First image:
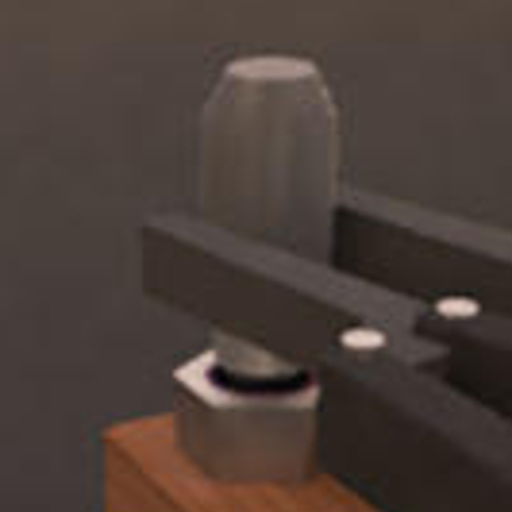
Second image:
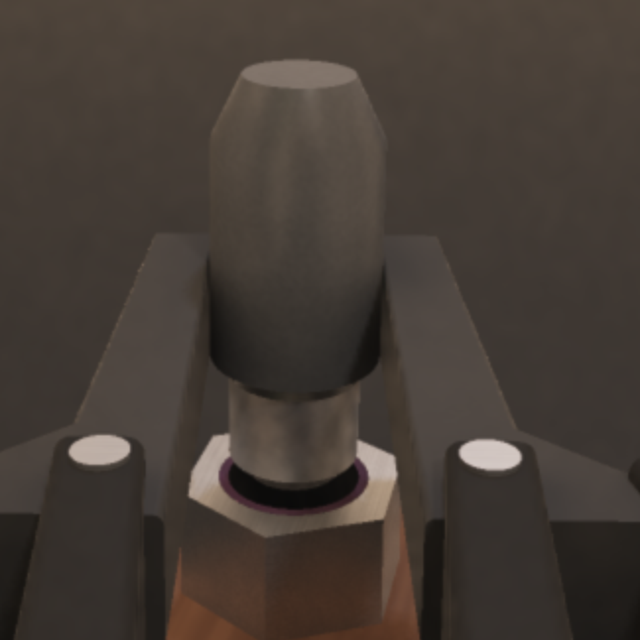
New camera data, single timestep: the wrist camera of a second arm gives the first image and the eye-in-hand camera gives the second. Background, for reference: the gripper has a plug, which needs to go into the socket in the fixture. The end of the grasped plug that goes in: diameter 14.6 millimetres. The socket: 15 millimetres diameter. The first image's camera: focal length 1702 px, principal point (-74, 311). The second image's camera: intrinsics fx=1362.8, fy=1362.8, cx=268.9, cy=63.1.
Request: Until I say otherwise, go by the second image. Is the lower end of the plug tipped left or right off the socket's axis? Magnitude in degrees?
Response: Left, 1 deg
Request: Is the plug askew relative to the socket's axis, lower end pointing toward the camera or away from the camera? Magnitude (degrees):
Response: Away, 1 deg
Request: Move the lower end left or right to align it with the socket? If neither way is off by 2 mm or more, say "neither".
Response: neither
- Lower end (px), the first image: (261, 368)
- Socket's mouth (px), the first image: (262, 375)
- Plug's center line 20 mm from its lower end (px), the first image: (265, 243)
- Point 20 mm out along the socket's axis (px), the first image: (263, 250)
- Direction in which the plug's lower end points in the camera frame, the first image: [0.05, 0.92, 0.38]
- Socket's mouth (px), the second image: (293, 475)
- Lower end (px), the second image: (292, 465)
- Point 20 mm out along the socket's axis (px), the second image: (294, 311)
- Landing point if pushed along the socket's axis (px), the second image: (292, 475)
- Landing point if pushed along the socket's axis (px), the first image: (261, 375)
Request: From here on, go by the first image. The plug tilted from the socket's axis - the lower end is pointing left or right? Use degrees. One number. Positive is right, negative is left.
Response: -1
